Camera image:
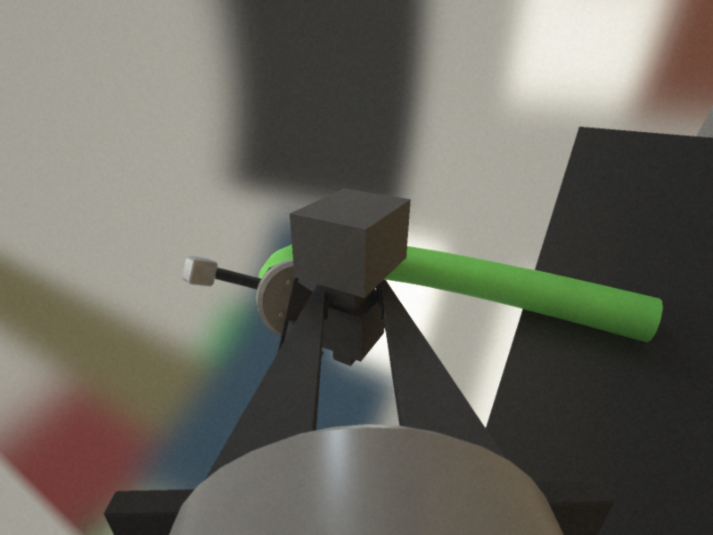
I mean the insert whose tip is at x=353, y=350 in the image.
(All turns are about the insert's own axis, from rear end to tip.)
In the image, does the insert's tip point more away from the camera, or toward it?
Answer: Away
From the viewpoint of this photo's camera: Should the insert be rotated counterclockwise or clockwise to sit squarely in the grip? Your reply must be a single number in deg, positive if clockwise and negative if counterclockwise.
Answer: -31.1
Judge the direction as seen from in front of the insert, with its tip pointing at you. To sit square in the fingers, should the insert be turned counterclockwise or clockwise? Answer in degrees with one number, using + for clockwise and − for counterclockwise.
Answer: 31.1
